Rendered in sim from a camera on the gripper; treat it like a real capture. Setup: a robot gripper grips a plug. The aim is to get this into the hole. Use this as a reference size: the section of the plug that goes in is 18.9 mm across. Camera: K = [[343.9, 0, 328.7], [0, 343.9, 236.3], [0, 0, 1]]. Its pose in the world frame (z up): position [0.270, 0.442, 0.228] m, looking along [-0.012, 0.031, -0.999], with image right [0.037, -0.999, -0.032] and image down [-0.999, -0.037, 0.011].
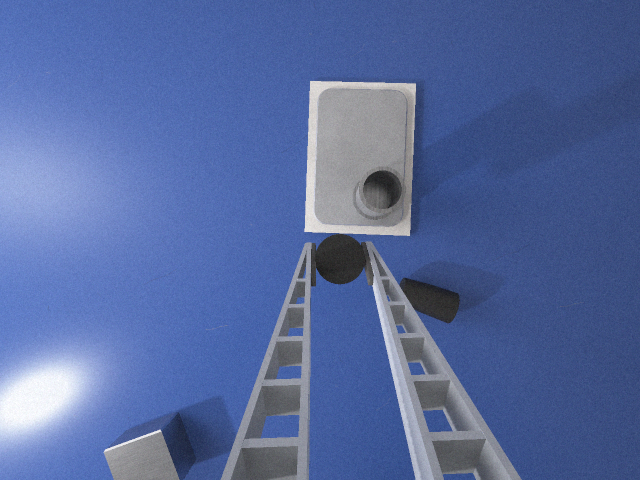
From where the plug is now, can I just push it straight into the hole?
No. Tilt the plug's upper end 2° up in the image, pivoting on its bottom. Shift the plug 2.14 cm right and 3.10 cm up in the image. Then push it straight in.
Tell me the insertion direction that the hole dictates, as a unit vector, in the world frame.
[0.00, 0.00, -1.00]
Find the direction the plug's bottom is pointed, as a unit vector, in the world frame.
[0.04, 0.00, -1.00]
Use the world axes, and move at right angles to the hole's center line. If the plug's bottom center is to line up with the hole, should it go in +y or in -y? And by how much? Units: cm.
2.03 cm -y
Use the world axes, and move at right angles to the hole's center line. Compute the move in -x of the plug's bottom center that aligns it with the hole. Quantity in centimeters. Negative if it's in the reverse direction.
-3.18
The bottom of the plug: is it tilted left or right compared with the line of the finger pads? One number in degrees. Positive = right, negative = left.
4
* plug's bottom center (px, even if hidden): [339, 251]
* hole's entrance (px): [382, 189]
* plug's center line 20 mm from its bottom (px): [339, 255]
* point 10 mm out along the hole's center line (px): [385, 187]
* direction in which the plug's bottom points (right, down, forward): [0.03, -0.05, 1.00]
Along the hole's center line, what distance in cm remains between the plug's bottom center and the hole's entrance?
Unclear from nearly end-on: about 0.00 to 1.70 cm. A side view would help.
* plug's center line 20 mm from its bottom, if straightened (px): [339, 254]
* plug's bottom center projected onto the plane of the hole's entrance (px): [339, 251]
